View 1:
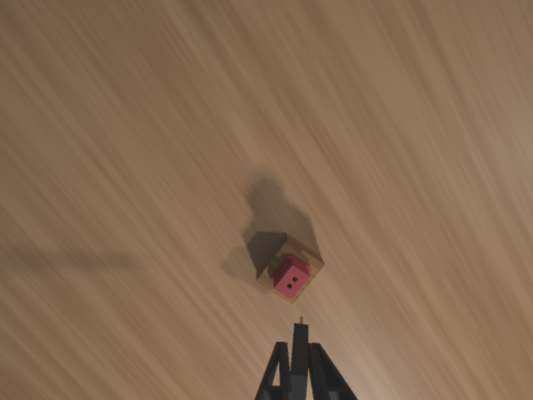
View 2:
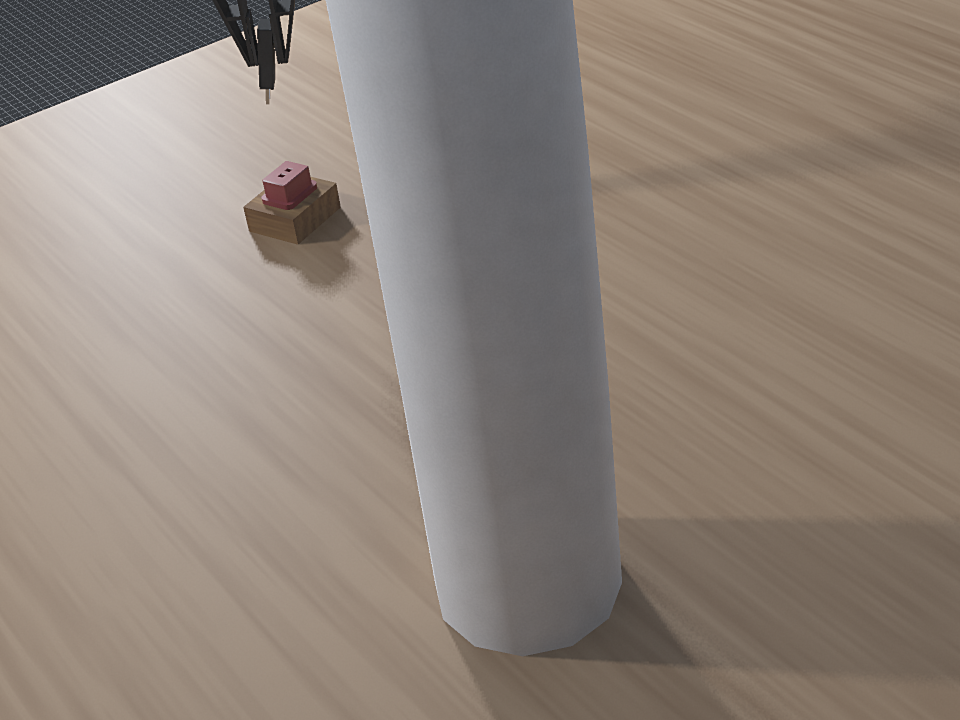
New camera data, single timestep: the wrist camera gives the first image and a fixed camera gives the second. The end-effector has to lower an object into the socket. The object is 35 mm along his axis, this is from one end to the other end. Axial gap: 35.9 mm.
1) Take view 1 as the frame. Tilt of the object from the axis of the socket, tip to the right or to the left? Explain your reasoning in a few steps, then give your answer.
Tip at (301, 322)
30 mm back along its center line: (298, 375)
If it were straight, that would be at (311, 376)
The difference has a component of 12.8 px to the left
At about 2.79 px/mm, that's 12.8 / 2.79 = 4.6 mm
Its back end leans asin(4.6 / 30) = 9° that way, so its tip points to the right
Answer: right
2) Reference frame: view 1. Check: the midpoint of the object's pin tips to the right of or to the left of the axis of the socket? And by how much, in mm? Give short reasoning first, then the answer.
Tip at (301, 322), socket at (292, 282)
Gap along the axis ≈ 35.9 mm
Pushed straight in, it lands at (293, 282)
Its miss has a component of 1.4 px to the right
Scale that way ≈ 1.75 px/mm
Offset = 1.4 / 1.75 = 0.8 mm
Answer: right, 0.8 mm
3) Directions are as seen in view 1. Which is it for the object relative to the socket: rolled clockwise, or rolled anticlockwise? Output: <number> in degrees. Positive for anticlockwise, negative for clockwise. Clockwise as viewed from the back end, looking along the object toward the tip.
33
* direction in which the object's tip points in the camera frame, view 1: [0.15, -0.24, 0.96]
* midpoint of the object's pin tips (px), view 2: (268, 100)
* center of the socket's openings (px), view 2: (285, 172)
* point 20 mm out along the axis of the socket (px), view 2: (276, 133)
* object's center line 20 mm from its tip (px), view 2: (266, 58)
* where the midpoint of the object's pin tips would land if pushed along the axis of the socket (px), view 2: (283, 172)
